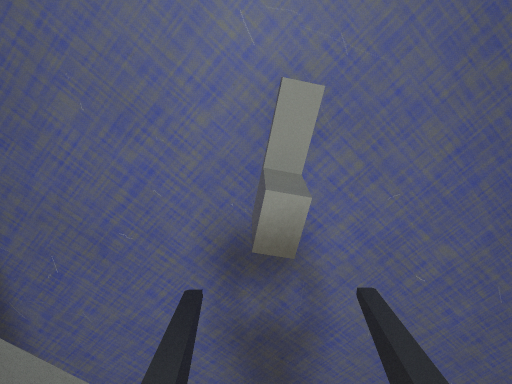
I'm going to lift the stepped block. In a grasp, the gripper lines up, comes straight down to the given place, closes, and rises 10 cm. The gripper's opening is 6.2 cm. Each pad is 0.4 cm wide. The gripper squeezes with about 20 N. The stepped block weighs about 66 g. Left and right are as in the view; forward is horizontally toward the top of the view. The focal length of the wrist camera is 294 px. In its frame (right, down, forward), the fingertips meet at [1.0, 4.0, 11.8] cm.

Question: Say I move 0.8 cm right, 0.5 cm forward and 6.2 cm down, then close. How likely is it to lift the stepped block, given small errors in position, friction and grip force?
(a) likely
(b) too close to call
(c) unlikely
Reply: b

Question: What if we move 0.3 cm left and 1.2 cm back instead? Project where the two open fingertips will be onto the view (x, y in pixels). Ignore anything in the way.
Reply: [197, 314] and [345, 313]

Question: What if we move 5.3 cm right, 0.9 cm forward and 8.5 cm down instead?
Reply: [302, 190] and [396, 189]

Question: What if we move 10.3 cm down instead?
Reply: [224, 192] and [310, 191]

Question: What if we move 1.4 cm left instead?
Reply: [168, 292] and [322, 291]

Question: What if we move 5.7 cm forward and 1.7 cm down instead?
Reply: [199, 143] and [361, 142]

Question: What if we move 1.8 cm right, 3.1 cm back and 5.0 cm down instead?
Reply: [248, 274] and [352, 273]

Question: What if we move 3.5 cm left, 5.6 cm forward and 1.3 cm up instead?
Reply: [57, 172] and [274, 170]
